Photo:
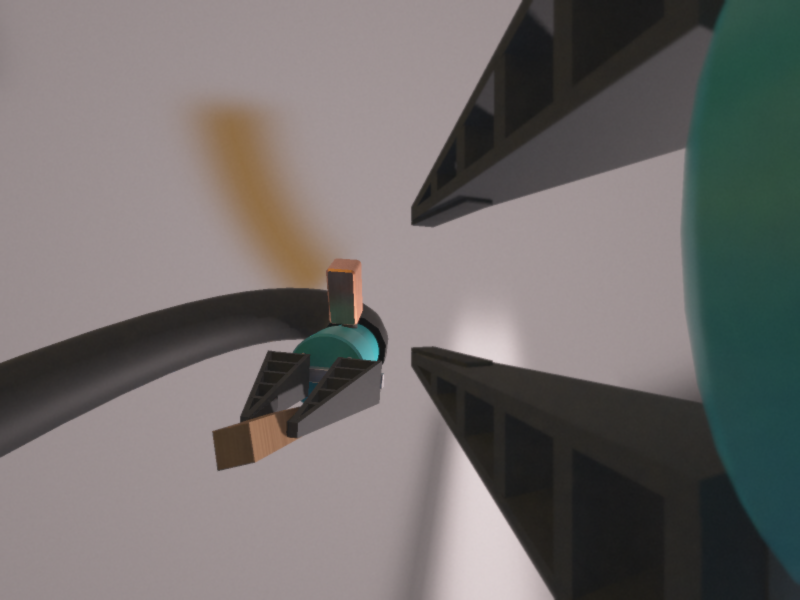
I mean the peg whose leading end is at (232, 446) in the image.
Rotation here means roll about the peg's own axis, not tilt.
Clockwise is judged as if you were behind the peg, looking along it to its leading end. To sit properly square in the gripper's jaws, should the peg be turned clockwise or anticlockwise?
Anticlockwise
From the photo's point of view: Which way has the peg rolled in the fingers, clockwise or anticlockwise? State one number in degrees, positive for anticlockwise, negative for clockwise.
18
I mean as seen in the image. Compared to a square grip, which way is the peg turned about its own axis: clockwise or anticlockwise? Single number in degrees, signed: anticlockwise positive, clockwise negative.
18
